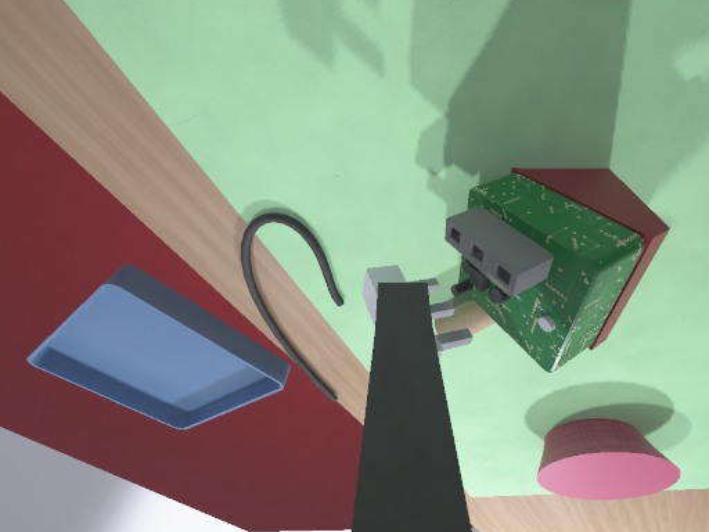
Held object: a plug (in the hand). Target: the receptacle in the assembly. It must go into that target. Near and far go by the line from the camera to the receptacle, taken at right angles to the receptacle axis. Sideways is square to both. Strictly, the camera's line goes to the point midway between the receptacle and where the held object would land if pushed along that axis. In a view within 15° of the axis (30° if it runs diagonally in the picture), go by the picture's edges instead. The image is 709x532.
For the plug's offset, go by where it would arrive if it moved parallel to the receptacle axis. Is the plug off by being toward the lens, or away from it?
Away from the lens, 14.0 mm.
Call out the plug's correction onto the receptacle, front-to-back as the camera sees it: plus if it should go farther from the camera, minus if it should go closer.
-14.0 mm
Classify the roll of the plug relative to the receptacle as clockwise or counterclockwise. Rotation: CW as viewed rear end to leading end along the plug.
Clockwise
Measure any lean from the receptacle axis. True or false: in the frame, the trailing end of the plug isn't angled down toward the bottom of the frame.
True
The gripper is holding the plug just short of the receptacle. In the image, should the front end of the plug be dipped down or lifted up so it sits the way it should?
up
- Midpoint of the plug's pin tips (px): [451, 308]
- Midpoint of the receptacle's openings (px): [476, 254]
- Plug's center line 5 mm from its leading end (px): [439, 310]
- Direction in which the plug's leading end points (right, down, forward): [0.92, -0.06, 0.39]
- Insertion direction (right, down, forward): [0.87, -0.31, 0.39]
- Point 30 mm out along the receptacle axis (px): [400, 288]
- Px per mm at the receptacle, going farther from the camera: 1.7
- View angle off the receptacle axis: 56°
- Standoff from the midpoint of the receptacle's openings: 10.6 mm
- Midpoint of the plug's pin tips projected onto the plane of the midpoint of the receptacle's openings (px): [474, 296]
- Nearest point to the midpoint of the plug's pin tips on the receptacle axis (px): [451, 265]
